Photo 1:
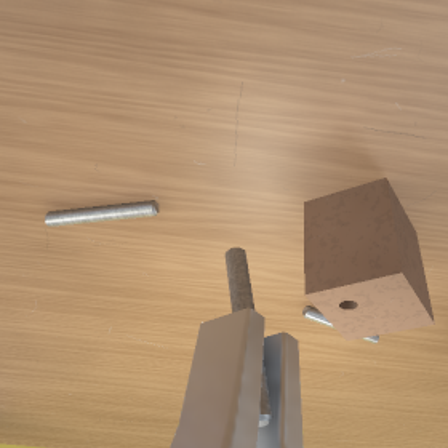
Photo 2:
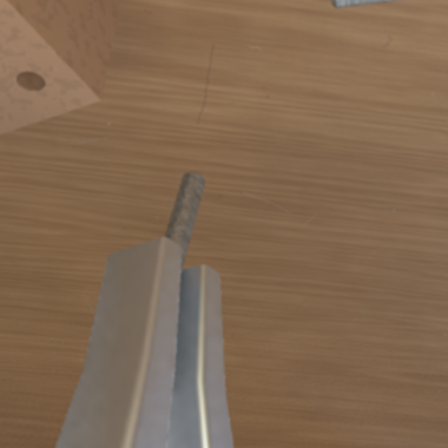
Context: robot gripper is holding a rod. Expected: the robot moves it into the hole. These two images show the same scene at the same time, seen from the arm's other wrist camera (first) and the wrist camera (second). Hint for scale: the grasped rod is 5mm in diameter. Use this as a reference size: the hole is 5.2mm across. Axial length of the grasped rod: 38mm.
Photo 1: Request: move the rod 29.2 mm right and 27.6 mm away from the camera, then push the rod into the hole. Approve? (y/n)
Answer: No. Tilt the rod's tail end 12° left, pivoting on its leading end. Then make that move, and guide it straight in.
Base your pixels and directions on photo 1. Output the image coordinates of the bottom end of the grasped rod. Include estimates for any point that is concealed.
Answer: [234, 251]
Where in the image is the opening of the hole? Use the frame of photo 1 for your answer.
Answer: [348, 305]
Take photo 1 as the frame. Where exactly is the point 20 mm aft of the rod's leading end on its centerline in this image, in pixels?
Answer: [246, 330]
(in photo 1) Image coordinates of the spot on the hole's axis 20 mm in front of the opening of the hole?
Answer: [354, 379]
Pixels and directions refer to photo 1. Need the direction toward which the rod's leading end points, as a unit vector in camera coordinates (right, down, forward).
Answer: [-0.17, -0.68, 0.71]
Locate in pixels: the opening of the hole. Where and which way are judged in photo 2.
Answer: [30, 81]
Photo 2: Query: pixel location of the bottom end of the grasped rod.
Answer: [194, 176]
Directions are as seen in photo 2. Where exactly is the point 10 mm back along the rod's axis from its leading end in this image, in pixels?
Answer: [182, 218]
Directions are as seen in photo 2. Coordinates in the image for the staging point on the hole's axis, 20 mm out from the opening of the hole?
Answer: [0, 175]
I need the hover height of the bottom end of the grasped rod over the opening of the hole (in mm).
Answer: 1.5 mm
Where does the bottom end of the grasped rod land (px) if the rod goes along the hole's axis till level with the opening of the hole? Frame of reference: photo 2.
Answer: [195, 170]
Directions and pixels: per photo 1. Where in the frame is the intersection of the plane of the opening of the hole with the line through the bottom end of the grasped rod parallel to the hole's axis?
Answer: [235, 246]
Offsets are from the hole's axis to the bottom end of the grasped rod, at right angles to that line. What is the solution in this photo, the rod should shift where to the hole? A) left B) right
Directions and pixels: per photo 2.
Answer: A
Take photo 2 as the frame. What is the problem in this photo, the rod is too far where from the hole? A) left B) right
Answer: B
